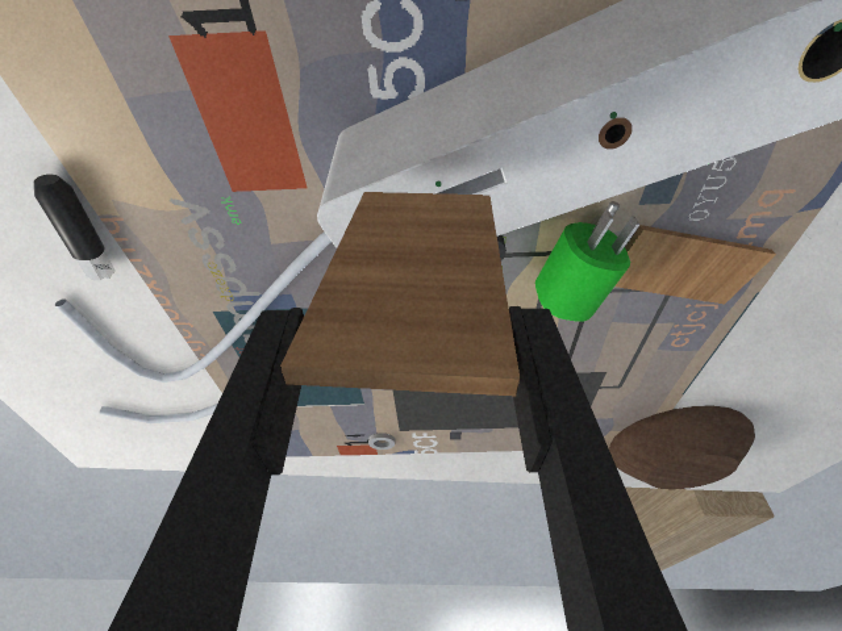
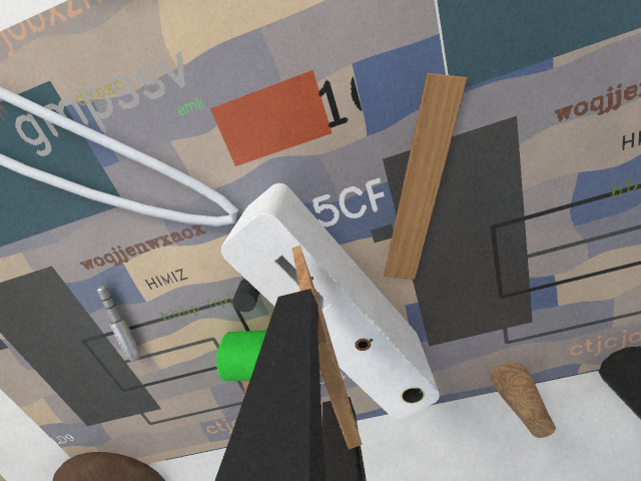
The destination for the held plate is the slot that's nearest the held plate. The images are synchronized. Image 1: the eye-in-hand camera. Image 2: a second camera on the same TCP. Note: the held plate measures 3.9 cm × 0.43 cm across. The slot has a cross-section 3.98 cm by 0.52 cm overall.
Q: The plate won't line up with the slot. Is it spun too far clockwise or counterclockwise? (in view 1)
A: It's spun 23° too far clockwise.
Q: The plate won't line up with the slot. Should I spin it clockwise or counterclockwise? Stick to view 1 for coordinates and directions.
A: Spin it 23° counterclockwise.
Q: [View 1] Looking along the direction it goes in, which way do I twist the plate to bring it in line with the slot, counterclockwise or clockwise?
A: Twist it 23° counterclockwise.
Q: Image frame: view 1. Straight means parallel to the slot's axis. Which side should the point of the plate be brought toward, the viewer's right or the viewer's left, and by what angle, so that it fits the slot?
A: The viewer's left, 3°
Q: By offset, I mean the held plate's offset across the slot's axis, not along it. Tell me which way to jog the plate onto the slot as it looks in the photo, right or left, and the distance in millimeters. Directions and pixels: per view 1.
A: Right, 6.0 millimeters
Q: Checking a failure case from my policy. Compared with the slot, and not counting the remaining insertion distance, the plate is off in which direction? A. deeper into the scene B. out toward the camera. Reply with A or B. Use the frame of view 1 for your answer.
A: B
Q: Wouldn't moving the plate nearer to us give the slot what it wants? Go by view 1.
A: No
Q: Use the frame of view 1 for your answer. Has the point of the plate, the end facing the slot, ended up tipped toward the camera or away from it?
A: Away from it
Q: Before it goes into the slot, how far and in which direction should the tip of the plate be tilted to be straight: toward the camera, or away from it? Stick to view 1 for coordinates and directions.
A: 11° toward the camera
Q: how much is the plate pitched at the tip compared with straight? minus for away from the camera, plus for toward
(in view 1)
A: -11°
